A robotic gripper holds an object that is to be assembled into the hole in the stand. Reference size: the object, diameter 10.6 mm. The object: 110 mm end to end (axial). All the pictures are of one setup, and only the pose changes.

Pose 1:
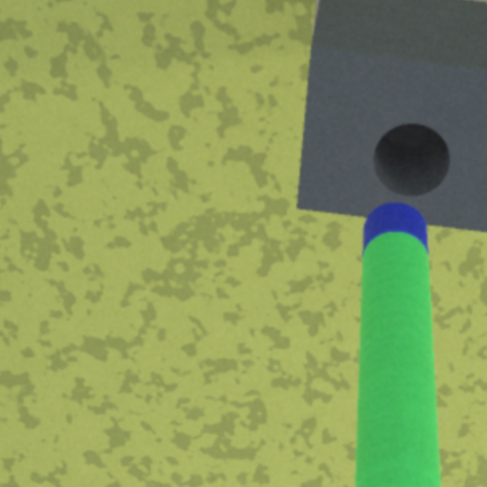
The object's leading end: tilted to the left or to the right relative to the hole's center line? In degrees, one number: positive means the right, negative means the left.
0
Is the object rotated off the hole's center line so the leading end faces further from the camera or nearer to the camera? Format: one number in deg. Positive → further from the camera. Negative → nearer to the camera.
-2
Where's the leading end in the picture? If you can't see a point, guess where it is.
(395, 228)
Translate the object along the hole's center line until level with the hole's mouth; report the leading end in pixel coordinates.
(395, 181)

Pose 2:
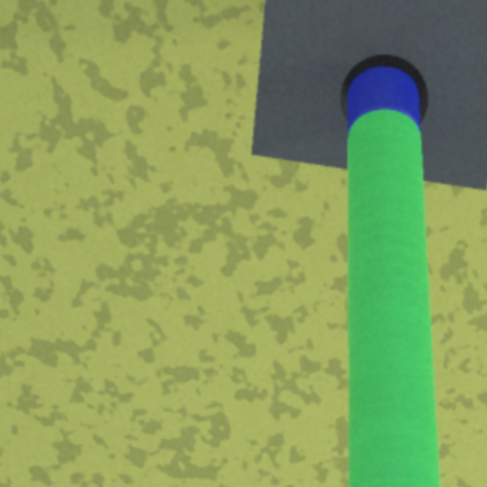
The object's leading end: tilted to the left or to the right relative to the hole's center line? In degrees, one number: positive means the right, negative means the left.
-2
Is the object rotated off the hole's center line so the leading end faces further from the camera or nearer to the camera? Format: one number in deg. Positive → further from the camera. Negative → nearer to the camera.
-20
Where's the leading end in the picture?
(383, 93)
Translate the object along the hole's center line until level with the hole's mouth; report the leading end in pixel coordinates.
(383, 87)

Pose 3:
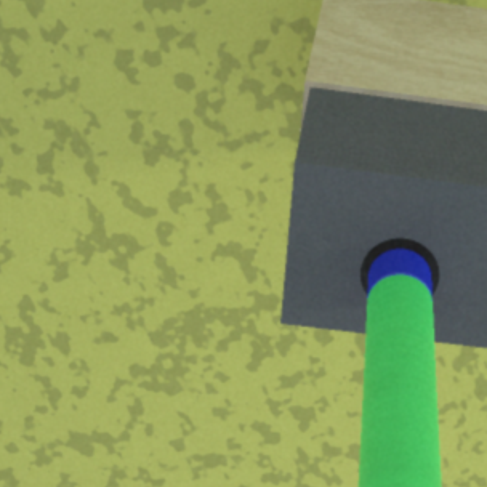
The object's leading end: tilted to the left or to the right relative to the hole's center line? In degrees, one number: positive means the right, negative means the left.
0
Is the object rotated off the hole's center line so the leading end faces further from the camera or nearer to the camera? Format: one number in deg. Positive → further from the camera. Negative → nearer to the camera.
0
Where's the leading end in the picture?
(399, 275)
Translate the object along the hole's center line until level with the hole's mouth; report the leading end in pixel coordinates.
(399, 275)

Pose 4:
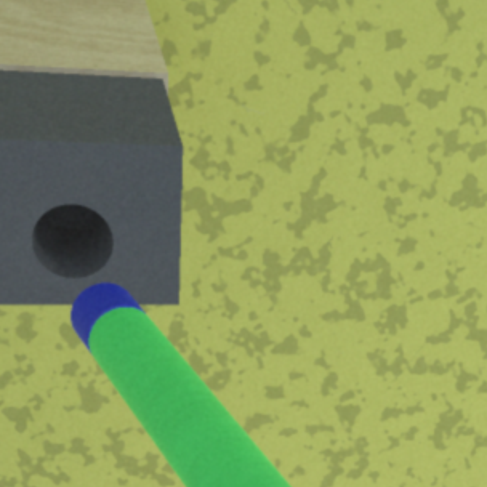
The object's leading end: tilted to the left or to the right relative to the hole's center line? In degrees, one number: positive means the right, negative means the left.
-15
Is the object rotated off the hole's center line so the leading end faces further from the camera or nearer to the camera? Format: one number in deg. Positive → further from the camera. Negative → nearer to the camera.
1
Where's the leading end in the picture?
(101, 311)
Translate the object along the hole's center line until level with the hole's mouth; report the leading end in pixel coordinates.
(96, 265)

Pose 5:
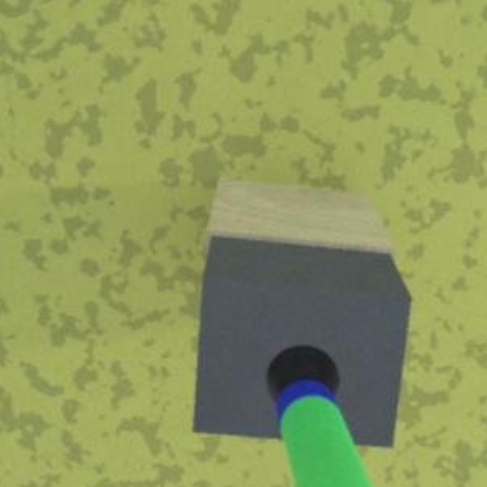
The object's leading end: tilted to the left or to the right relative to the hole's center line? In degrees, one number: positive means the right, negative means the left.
-4
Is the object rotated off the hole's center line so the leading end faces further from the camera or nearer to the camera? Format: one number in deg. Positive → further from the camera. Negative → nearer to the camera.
1
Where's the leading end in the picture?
(305, 407)
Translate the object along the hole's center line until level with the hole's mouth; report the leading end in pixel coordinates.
(303, 390)

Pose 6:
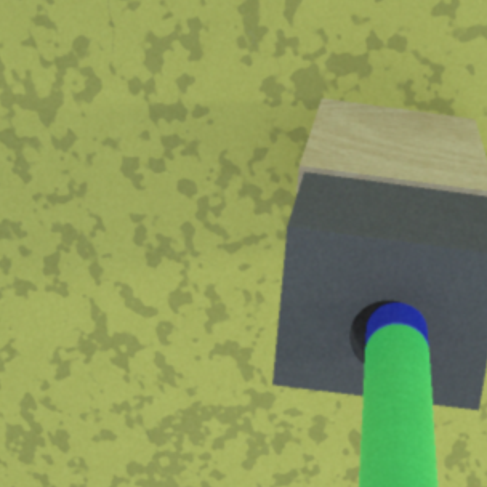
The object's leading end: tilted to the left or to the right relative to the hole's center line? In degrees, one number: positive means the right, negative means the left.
0
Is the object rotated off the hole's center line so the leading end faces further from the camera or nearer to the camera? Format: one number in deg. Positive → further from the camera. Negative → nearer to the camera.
-2
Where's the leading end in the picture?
(396, 329)
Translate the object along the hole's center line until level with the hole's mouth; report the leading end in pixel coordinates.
(396, 325)

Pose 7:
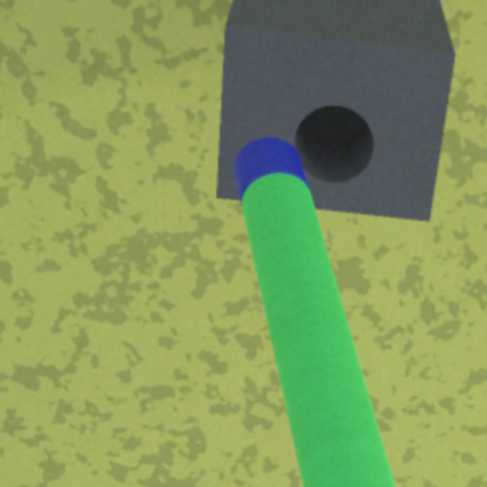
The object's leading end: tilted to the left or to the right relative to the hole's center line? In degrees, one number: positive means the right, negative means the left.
-12
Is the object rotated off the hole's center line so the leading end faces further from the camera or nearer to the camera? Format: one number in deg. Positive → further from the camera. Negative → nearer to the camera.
-12
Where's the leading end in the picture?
(266, 163)
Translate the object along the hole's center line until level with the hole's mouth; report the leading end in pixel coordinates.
(272, 127)

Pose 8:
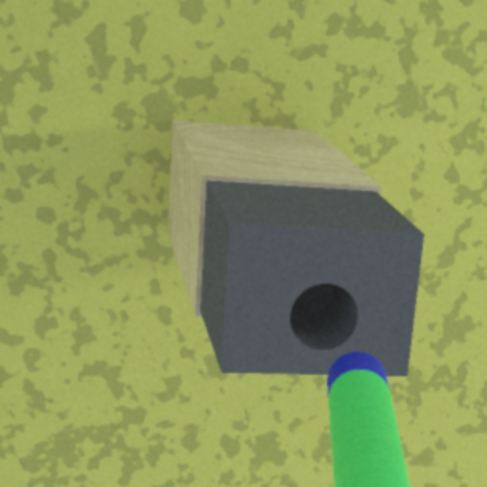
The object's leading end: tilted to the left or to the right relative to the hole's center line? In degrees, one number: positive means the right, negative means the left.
10
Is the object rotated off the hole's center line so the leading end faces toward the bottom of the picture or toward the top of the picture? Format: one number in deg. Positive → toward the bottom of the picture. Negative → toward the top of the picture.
2
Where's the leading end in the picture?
(356, 378)
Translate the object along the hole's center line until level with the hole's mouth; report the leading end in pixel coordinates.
(327, 333)
